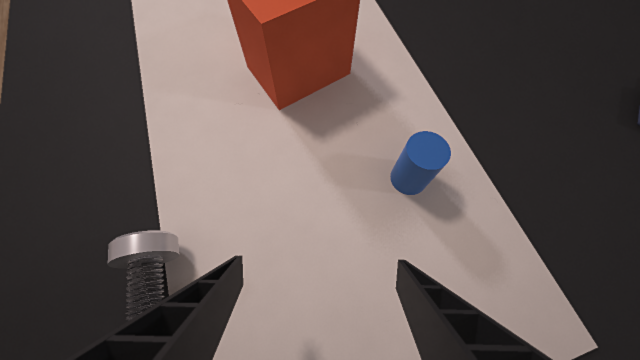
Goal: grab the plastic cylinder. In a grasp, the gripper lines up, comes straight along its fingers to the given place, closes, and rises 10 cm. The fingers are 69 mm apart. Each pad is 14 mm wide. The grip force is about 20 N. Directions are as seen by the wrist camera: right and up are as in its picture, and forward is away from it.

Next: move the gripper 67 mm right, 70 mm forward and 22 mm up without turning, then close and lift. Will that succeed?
No

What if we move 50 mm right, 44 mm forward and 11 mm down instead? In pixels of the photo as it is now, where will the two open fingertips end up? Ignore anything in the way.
[344, 264] and [459, 267]

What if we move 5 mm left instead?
[231, 270] and [385, 274]

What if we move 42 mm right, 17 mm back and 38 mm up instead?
[340, 187] and [517, 191]

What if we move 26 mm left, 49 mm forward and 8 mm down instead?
[222, 258] and [333, 261]

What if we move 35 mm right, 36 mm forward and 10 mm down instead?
[321, 268] and [441, 271]

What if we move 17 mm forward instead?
[251, 260] and [387, 263]

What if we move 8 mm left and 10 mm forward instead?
[231, 264] and [374, 267]
